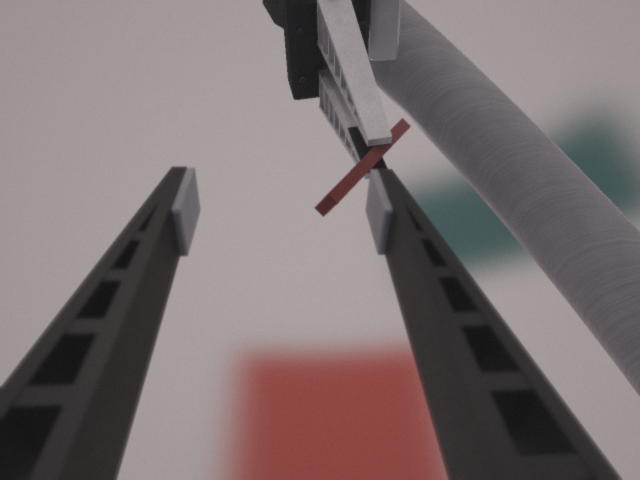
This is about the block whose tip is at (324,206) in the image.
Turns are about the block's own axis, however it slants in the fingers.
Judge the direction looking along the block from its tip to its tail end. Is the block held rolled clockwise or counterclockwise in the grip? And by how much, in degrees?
clockwise, 31°

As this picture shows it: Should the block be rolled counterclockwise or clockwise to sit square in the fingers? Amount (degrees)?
counterclockwise, 31°

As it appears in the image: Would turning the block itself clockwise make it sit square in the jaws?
no

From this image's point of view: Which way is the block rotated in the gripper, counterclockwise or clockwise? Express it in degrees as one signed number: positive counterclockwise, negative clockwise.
-31
